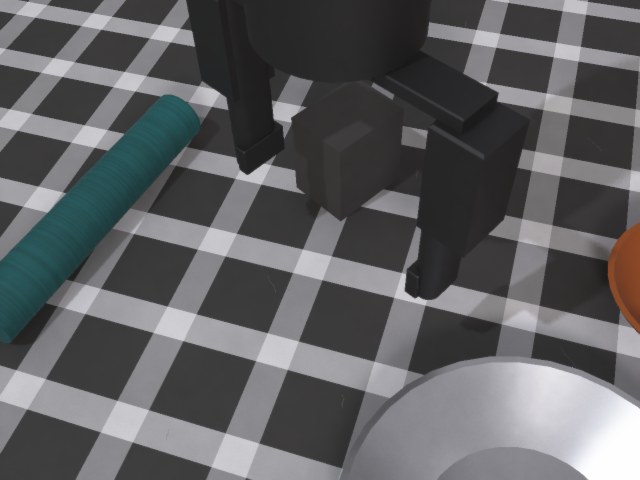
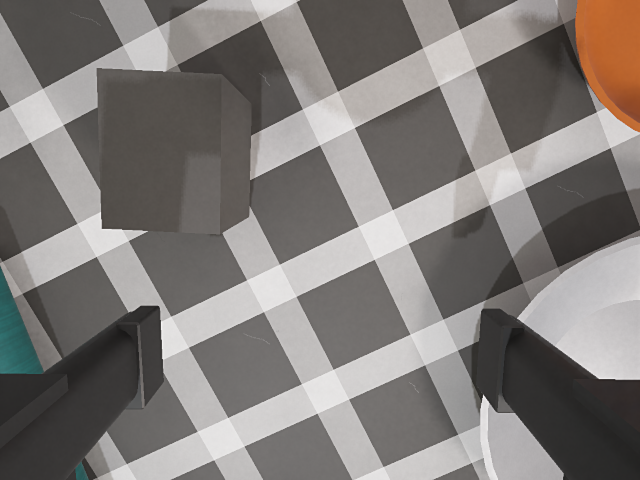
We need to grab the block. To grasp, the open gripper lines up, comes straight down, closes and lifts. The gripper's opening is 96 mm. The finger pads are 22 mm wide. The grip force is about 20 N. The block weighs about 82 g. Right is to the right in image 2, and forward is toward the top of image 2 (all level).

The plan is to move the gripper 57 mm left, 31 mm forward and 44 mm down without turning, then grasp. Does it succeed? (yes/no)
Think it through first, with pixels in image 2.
Open fingertips: [55, 227] and [297, 229]
Their height above the table: 16 mm
Way in: clear.
The fingers overlap it by 37 mm from their tips.
Width at the pads: 36 mm
Once gripped, the pads press on it about 5° from head-on.
Weight: about 82 g
Center of mass: [187, 157], 22 mm horizontally from the middle of where it's gripped
The pads can hold that.
Answer: yes

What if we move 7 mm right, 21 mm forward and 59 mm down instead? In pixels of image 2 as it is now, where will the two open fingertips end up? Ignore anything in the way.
[227, 244] and [448, 246]

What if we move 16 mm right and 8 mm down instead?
[220, 335] and [518, 338]

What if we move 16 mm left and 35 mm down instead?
[154, 308] and [404, 311]

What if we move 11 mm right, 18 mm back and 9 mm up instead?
[193, 416] and [524, 419]

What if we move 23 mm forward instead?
[158, 270] and [482, 273]

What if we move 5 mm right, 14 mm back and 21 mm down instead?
[200, 358] and [468, 360]

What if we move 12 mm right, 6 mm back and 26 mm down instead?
[223, 331] and [484, 333]
